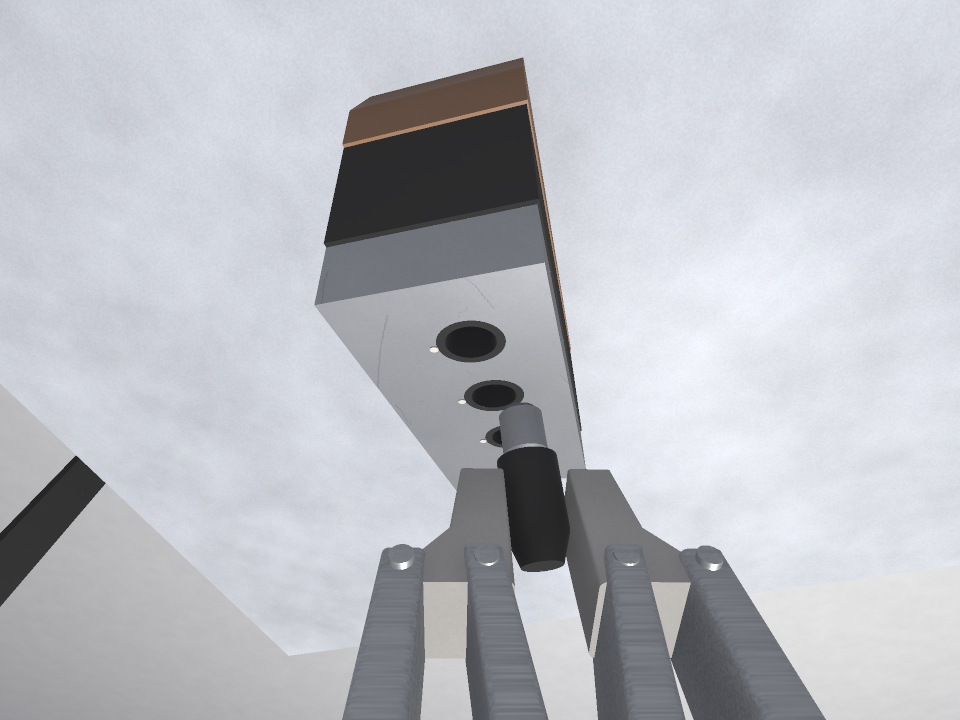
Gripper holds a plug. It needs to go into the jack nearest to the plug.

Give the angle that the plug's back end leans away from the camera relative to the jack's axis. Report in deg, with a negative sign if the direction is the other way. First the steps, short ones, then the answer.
Tip at x=519, y=409
30 mm back along its center line: x=536, y=524
If it were straight, that would be at x=527, y=524
The difference has a component of 0.4 px further from the camera
At about 1.37 px/mm, that's 0.4 / 1.37 = 0.3 mm
Its back end leans asin(0.3 / 30) = 1° that way, so its tip points nearer to the camera
So: +1
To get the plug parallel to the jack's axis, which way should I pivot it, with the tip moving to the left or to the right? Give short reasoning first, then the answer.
Tip at x=519, y=409
30 mm back along its center line: x=536, y=524
If it were straight, that would be at x=527, y=524
The difference has a component of 8.7 px to the right
At about 4.39 px/mm, that's 8.7 / 4.39 = 2.0 mm
Its back end leans asin(2.0 / 30) = 4° that way, so its tip points to the left
So: right
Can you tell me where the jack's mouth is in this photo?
x=494, y=396
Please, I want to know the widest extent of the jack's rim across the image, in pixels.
45 px
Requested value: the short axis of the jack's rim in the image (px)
23 px
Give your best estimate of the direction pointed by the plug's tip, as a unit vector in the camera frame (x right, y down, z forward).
[-0.09, -0.82, 0.56]
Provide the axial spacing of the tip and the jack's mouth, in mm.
4.2 mm
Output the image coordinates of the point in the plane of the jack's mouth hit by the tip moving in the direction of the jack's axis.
x=518, y=395
